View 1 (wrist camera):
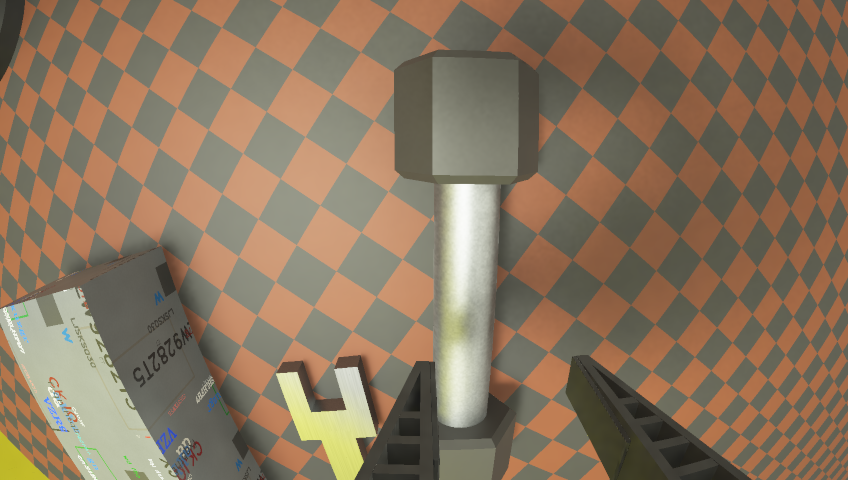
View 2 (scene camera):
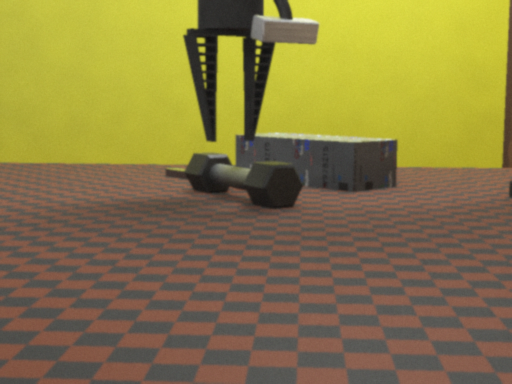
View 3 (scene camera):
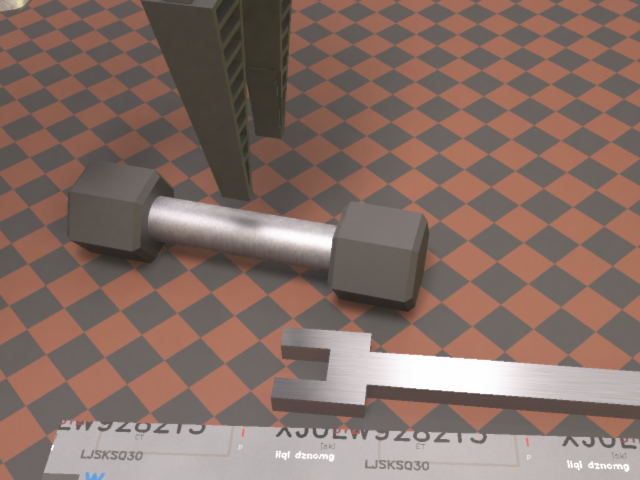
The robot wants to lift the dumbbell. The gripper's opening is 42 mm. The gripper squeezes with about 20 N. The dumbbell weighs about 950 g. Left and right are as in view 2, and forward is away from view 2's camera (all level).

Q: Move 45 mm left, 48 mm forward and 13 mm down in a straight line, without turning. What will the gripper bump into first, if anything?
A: Nothing
